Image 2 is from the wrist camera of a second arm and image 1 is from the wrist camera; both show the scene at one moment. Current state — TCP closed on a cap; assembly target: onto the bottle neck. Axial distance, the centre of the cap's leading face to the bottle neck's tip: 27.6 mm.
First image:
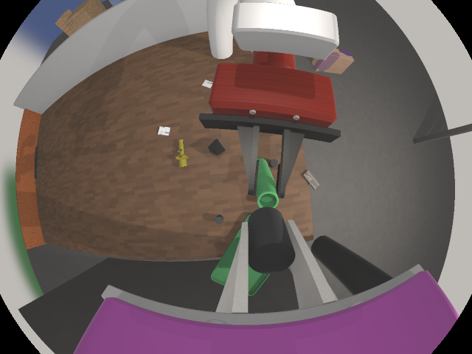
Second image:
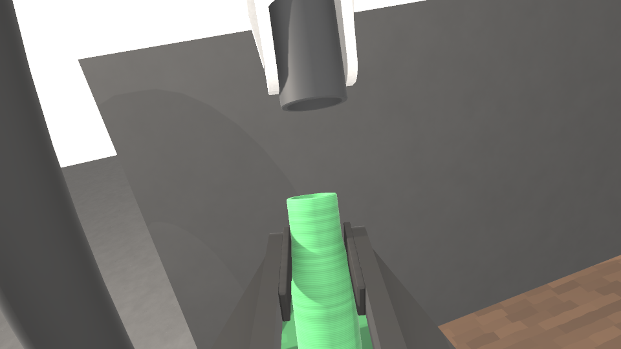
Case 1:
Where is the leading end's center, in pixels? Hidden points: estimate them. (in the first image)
(265, 222)
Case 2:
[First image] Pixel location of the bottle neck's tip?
(268, 201)
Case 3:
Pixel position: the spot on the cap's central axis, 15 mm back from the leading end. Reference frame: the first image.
(268, 239)
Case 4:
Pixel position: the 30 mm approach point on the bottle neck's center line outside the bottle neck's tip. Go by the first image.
(273, 226)
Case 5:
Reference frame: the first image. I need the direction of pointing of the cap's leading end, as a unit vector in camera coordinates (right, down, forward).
[0.06, -0.33, 0.94]
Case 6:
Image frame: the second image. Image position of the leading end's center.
(314, 104)
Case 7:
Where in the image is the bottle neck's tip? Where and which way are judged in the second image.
(311, 195)
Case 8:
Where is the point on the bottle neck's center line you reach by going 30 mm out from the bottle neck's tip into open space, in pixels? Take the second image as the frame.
(299, 99)
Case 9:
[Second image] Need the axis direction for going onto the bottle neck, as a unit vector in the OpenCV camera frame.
[0.12, 0.99, 0.02]
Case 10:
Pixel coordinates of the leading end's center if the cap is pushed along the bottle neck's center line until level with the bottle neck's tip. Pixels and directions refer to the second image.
(325, 194)
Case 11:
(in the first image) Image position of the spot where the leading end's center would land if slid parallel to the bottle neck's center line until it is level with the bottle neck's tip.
(262, 199)
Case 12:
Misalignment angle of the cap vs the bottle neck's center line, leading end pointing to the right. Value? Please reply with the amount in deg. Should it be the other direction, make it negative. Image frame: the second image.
1.2
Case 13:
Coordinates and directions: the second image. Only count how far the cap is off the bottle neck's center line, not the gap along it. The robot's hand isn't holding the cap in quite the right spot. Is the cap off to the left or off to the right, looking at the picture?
It's off to the right.
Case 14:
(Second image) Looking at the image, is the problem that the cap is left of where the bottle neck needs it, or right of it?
It's right of it.
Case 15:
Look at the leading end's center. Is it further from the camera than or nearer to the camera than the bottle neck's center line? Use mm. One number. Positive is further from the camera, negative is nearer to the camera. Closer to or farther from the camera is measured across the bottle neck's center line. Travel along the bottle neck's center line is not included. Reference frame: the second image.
-1
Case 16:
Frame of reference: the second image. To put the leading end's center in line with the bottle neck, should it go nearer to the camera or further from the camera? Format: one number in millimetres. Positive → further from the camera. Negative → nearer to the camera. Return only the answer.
1
